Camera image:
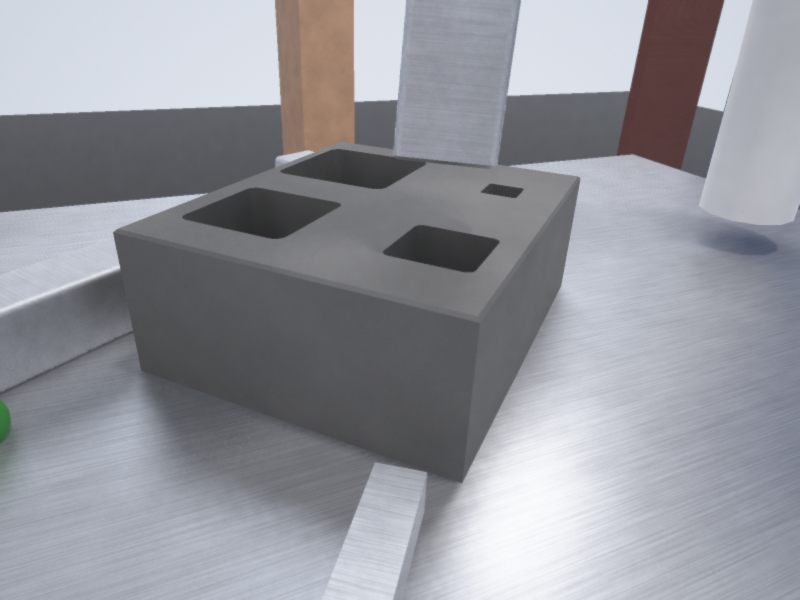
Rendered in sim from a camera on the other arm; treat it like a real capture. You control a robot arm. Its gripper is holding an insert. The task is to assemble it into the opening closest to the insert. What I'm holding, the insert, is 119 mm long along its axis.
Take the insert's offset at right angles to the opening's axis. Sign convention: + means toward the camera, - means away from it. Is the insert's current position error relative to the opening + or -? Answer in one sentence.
The error is -.
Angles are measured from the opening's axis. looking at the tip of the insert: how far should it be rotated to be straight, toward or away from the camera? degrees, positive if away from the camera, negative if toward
+8°
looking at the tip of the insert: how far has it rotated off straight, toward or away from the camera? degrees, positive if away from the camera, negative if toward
-8°
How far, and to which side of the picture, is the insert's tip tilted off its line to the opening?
3° to the left
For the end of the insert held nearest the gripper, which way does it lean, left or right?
right
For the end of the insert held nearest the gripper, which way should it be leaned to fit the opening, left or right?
left
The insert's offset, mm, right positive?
-1.3 mm
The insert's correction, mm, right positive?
1.3 mm
